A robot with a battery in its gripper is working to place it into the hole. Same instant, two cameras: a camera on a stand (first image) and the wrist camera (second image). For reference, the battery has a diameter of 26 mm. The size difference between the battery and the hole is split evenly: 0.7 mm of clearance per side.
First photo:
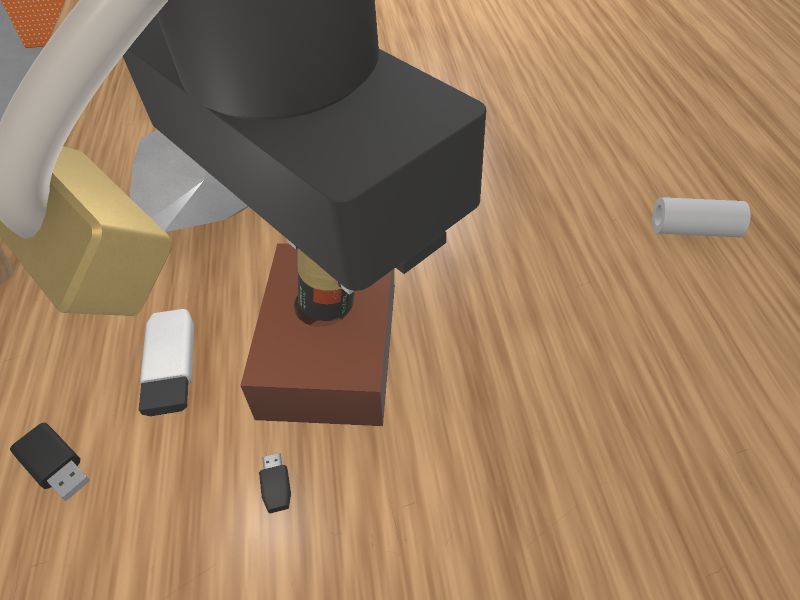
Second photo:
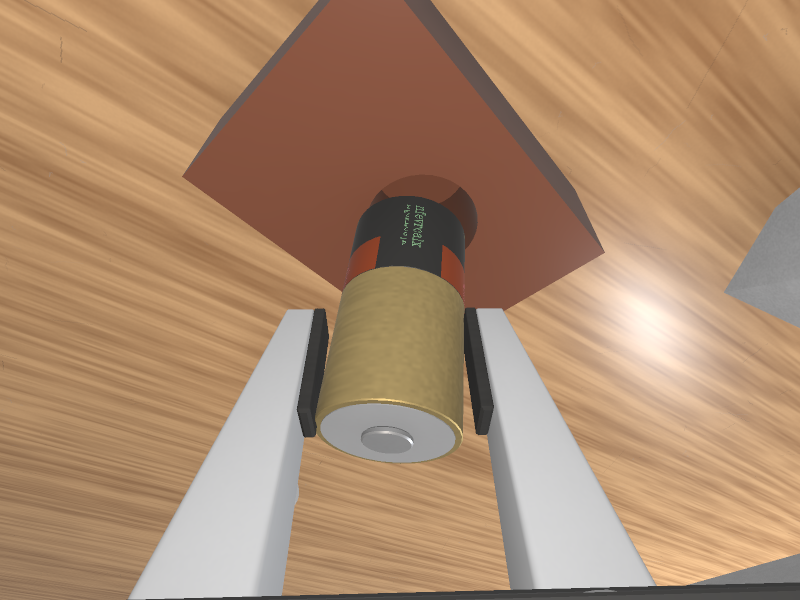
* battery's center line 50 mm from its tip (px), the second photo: (387,436)

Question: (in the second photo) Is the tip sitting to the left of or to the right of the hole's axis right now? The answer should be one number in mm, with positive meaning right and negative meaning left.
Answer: -3

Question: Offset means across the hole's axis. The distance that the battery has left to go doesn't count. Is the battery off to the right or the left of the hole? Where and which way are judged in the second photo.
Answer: It's off to the left.

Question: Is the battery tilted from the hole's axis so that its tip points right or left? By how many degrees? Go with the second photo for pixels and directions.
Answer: right, 5°

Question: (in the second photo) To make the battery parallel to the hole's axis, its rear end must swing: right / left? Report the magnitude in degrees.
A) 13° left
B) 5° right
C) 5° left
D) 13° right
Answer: B
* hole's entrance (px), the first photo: (322,303)

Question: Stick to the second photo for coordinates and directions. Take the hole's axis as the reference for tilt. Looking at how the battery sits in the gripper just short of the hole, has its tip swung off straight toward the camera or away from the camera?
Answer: Its tip has swung 6° toward the camera.
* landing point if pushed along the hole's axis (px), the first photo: (327,306)
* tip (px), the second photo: (410,238)
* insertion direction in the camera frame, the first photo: [0.01, 0.63, 0.77]

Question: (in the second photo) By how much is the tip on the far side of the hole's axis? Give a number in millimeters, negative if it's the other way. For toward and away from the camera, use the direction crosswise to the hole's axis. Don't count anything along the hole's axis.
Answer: 0
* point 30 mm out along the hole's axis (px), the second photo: (425,311)
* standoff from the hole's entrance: 5 mm
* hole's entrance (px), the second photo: (422,224)
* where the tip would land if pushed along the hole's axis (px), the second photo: (410,225)
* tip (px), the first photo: (325,299)
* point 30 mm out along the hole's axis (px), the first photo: (315,261)
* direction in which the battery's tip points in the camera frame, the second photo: [0.08, -0.77, 0.63]
